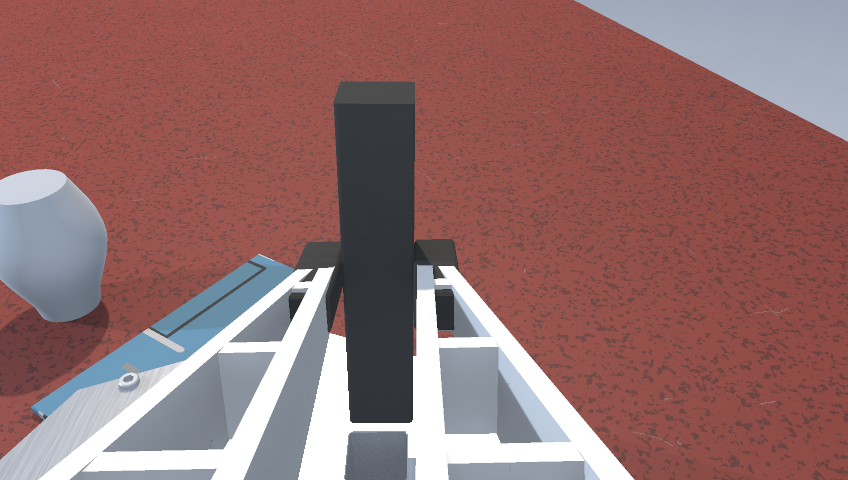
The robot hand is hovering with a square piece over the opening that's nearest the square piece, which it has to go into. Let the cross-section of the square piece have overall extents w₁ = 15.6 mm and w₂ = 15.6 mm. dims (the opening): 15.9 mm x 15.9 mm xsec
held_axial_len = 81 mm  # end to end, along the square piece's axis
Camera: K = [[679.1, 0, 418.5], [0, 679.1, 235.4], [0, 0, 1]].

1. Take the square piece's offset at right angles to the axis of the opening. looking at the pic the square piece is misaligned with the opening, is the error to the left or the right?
to the right

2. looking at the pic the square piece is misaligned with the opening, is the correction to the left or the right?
to the left

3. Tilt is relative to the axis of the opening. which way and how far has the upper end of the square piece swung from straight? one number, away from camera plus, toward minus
+5°

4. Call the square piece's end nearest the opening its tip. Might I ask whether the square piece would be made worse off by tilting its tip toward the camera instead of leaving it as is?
Yes

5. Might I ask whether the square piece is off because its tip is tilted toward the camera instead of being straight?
Yes

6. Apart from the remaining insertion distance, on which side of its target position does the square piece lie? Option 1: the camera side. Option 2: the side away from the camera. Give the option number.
2

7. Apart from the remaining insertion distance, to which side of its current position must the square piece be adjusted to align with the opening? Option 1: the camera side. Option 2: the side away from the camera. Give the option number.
1

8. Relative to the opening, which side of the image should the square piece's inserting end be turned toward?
Right
